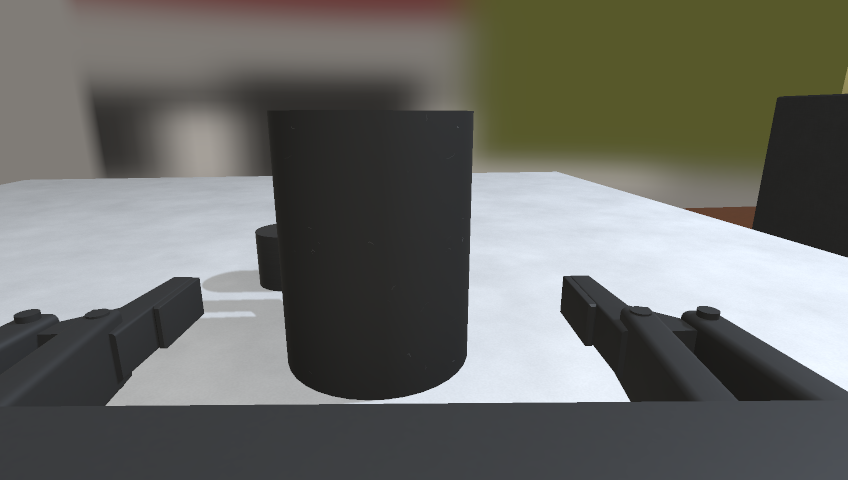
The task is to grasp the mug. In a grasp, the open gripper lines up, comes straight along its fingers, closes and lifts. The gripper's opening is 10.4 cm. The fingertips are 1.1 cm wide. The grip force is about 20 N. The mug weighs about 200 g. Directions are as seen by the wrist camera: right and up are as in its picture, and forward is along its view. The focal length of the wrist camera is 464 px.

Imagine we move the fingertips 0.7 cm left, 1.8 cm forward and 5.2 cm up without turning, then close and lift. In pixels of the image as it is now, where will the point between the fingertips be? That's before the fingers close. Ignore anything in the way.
[366, 130]

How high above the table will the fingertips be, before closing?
8.5 cm

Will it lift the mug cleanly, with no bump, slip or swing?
Yes.
